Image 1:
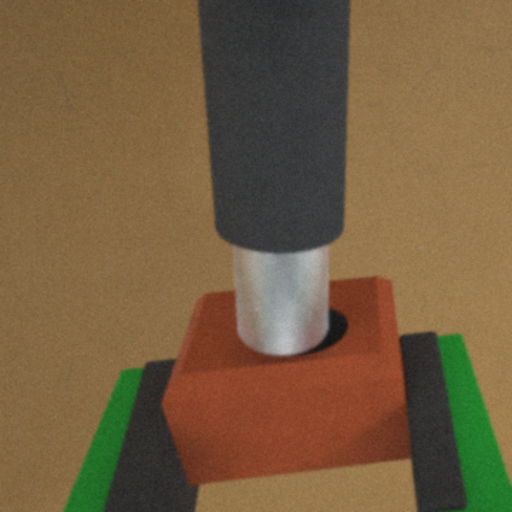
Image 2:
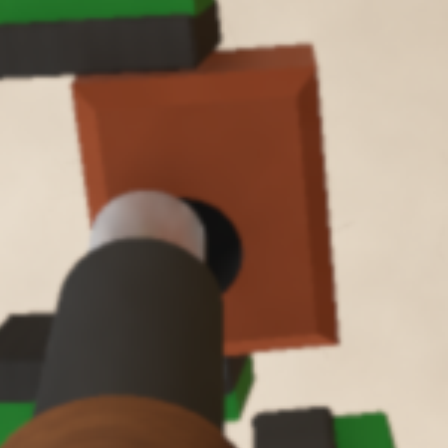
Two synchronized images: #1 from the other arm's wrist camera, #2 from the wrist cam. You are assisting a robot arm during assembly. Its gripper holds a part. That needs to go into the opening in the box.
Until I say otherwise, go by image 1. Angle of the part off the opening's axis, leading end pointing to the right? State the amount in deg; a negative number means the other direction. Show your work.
Leading end at [283, 330]
30 mm back along its center line: [278, 110]
If it were straight, that would be at [238, 111]
The difference has a component of 39.1 px to the right
At about 9.09 px/mm, that's 39.1 / 9.09 = 4.3 mm
Its tail end leans asin(4.3 / 30) = 8° that way, so its leading end points to the left
Answer: -8

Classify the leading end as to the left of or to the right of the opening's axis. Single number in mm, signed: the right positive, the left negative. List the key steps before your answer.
Leading end at [283, 330], opening at [305, 329]
Gap along the axis ≈ 2.5 mm
Pushed straight in, it lands at [286, 345]
Its miss has a component of 21.4 px to the left
Scale that way ≈ 7.32 px/mm
Offset = 21.4 / 7.32 = 2.9 mm
Answer: -2.9
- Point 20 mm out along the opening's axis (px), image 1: [281, 199]
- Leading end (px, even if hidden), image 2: [148, 241]
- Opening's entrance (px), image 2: [185, 253]
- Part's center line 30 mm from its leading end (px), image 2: [133, 388]
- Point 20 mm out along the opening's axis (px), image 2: [175, 316]
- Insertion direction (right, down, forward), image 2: [-0.10, -0.33, 0.94]
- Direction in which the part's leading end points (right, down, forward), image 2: [-0.12, -0.46, 0.88]
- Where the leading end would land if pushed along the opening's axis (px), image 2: [150, 234]
